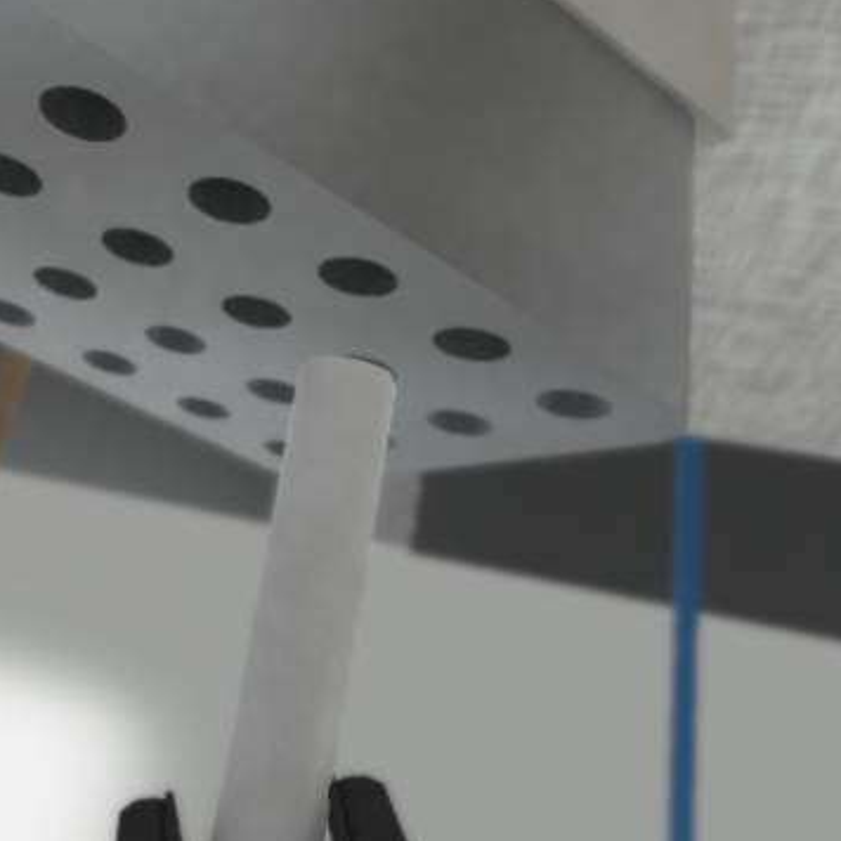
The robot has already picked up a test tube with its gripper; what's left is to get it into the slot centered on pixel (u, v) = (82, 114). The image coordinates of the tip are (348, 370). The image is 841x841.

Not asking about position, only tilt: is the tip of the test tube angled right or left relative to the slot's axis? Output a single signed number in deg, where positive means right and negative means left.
-1.6
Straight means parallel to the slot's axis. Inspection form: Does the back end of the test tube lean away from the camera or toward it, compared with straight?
The back end leans 6.1° away from the camera.
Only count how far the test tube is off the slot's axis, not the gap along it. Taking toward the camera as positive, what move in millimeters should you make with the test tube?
-7.0 mm
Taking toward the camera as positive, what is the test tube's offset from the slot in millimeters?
7.0 mm
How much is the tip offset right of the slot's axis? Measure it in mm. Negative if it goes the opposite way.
35.3
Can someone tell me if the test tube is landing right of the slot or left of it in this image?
It's landing right of it.
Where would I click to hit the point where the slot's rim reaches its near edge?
(83, 88)
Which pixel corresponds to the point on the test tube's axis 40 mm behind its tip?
(272, 808)
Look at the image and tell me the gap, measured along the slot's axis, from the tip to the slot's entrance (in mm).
25.7 mm
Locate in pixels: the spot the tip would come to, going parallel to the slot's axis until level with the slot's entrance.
(387, 160)
